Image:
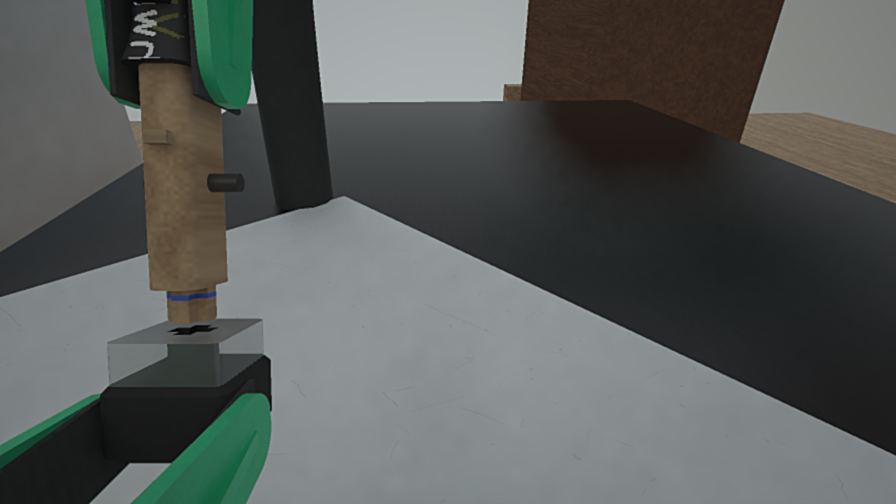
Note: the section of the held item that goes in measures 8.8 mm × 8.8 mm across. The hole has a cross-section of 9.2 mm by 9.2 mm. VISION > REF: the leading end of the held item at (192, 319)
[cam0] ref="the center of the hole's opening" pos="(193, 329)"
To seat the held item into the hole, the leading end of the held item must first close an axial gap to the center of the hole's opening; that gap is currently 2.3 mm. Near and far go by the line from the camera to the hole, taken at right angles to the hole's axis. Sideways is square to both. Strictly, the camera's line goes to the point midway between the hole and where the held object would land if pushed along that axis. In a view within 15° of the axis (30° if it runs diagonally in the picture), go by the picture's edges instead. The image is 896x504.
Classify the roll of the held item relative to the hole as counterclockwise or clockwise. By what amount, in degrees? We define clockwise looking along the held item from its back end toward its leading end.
0.0°

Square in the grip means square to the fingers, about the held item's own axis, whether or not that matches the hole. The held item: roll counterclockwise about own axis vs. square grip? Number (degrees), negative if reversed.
0.0

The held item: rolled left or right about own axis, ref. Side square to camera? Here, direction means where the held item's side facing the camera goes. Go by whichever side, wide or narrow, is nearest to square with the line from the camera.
Left

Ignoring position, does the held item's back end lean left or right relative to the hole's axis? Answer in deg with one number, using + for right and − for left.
-0.2

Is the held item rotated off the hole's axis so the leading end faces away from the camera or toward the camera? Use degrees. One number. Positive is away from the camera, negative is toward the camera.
0.0

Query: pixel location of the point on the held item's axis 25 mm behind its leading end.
(187, 204)

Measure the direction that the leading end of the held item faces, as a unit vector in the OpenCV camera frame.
[0.00, 1.00, 0.07]

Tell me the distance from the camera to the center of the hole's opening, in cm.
11.5 cm
